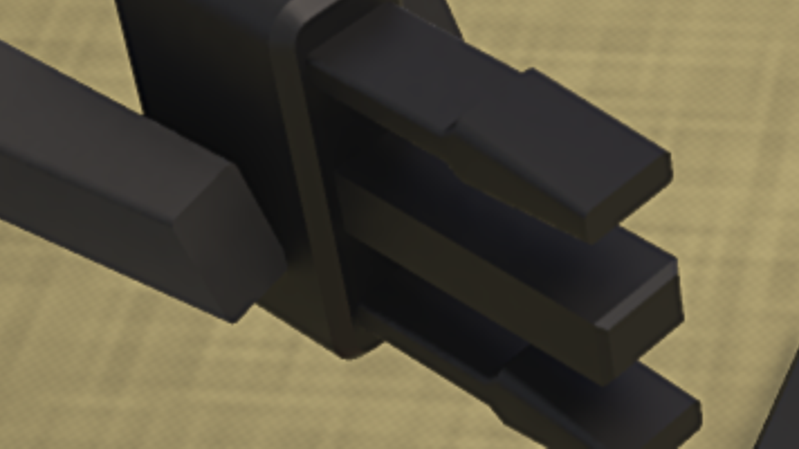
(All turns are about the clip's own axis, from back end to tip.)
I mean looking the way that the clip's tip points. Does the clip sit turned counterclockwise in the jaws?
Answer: Yes
